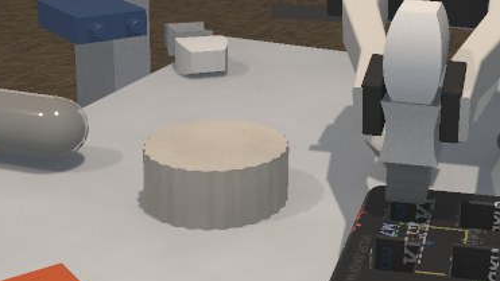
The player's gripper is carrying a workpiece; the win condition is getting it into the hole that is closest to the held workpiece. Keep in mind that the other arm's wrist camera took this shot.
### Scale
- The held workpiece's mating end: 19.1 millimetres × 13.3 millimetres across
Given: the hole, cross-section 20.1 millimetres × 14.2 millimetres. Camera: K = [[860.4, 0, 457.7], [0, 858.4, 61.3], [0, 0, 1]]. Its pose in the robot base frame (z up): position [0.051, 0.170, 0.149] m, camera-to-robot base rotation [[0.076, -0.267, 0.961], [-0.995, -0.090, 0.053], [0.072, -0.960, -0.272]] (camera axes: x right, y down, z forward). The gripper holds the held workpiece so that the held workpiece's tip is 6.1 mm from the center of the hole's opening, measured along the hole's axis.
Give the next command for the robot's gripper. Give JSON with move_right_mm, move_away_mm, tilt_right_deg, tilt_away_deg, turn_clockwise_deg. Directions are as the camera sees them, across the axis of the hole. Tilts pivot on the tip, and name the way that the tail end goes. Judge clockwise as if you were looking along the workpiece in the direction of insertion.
{"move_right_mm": 0.0, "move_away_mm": 0.0, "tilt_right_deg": 0, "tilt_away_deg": 0, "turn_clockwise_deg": 0}
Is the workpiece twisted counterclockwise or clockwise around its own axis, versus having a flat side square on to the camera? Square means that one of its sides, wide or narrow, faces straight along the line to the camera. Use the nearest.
Clockwise
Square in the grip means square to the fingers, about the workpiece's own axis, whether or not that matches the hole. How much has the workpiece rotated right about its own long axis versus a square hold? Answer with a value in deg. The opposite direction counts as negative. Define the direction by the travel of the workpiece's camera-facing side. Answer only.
0.0
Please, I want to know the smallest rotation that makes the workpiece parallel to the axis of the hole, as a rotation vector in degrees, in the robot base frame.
[0, 0, 0]
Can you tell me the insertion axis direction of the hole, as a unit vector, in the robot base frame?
[0.00, 0.00, -1.00]
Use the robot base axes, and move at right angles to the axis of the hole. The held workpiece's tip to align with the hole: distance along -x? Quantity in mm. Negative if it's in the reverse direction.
0.0
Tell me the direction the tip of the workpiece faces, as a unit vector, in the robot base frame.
[0.00, 0.00, -1.00]
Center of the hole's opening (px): (407, 207)
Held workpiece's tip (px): (408, 191)
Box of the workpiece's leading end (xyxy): [386, 178, 430, 204]
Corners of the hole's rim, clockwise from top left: (391, 193), (431, 197), (425, 222), (382, 218)
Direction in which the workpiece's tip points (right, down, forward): [-0.07, 0.96, 0.27]
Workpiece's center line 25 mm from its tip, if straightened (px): (413, 122)
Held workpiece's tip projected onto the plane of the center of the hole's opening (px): (407, 207)
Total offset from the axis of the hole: 0.0 mm
